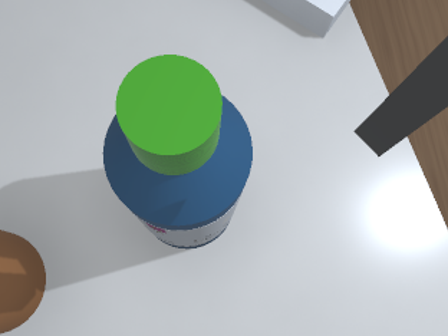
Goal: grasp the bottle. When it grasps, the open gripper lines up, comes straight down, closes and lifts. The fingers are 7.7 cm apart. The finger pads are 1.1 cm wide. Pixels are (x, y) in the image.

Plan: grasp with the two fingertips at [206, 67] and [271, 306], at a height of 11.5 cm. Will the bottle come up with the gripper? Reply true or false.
false
